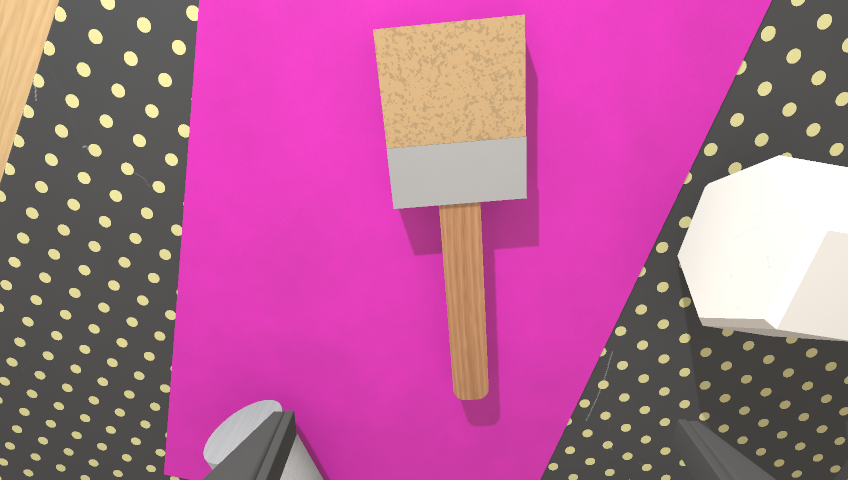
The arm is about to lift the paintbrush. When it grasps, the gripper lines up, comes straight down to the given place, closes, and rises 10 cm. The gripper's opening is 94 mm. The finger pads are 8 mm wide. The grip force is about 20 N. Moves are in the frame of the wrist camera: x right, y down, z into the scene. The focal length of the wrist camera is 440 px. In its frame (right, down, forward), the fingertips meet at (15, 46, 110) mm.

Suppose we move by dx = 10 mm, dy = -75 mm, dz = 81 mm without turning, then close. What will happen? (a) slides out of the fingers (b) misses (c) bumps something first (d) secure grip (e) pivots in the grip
d
